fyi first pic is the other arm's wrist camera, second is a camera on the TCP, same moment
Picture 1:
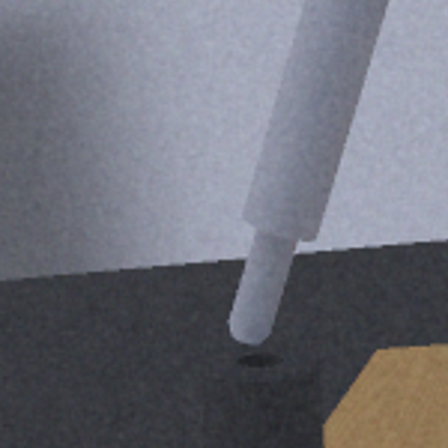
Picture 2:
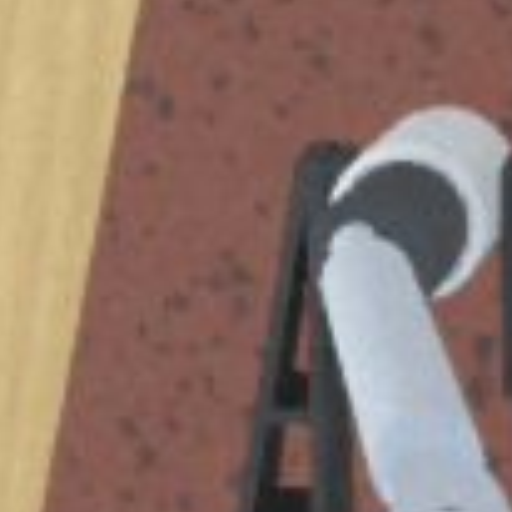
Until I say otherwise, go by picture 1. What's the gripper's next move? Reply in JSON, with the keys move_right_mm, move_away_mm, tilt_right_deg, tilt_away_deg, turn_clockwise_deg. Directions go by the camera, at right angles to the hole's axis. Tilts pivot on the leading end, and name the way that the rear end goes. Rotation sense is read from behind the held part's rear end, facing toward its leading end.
{"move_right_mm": 1.3, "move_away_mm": -1.8, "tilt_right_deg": -18, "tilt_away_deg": 4, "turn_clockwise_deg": 0}
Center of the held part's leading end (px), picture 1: [246, 338]
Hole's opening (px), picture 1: [259, 360]
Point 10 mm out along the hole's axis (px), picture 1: [256, 265]
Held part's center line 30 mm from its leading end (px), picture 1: [328, 63]
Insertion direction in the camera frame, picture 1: [0.03, 0.99, 0.16]
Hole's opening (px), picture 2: [374, 257]
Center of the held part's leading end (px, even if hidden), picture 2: [354, 243]
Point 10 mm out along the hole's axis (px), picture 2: [349, 284]
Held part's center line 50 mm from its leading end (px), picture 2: [415, 427]
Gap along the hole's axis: 1.9 mm
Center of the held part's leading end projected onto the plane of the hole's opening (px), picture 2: [359, 238]
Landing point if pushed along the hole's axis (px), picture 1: [246, 356]
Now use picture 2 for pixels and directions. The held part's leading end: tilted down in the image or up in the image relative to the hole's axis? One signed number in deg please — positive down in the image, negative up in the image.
-2.3
